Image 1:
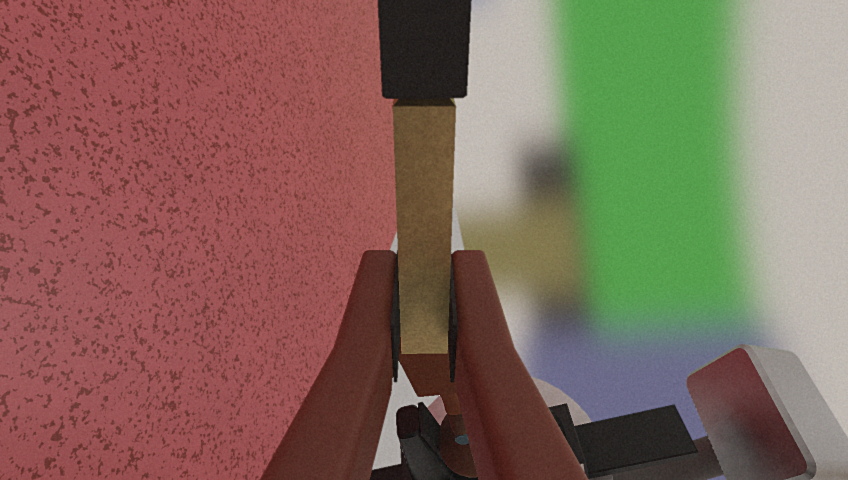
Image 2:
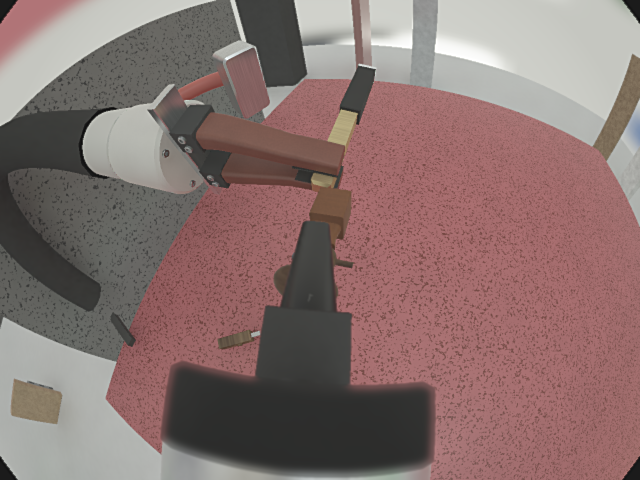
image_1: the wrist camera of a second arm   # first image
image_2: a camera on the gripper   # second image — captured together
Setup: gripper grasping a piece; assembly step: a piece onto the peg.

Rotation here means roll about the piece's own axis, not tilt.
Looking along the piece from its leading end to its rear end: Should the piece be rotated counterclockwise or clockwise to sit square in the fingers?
counterclockwise
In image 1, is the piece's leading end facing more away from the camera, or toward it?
toward
